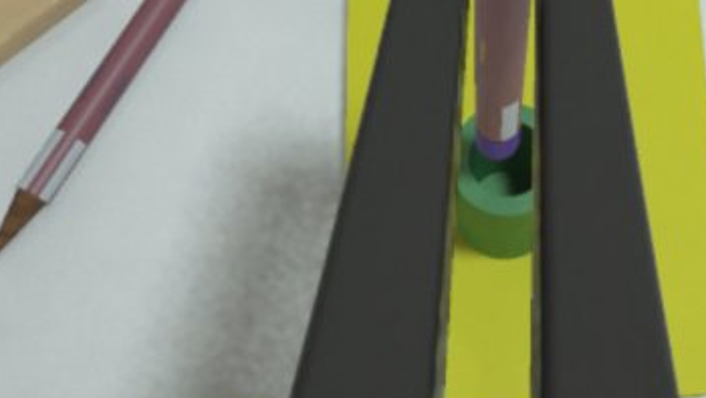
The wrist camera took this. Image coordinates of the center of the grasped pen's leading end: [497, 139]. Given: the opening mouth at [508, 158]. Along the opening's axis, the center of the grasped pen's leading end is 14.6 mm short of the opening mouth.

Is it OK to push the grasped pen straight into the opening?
Yes. It's lined up and straight, so guide it straight in.
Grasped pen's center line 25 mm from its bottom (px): [499, 92]
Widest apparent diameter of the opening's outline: 79 px
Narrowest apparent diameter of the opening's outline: 76 px
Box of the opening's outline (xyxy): [469, 120, 547, 197]
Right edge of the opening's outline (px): [547, 159]
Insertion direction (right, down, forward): [-0.10, 0.41, 0.91]
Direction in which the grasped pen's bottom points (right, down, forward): [-0.10, 0.41, 0.91]
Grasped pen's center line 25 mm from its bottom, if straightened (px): [498, 92]
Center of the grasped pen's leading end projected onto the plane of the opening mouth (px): [496, 163]
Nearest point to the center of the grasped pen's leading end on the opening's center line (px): [510, 134]
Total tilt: 0.1°
